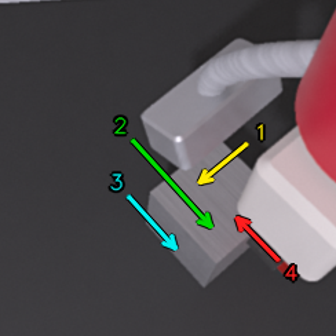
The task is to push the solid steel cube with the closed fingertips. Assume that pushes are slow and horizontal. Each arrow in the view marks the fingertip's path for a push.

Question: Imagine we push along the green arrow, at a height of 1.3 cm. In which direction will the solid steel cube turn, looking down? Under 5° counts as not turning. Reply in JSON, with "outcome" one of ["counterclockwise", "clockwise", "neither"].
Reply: {"outcome": "neither"}
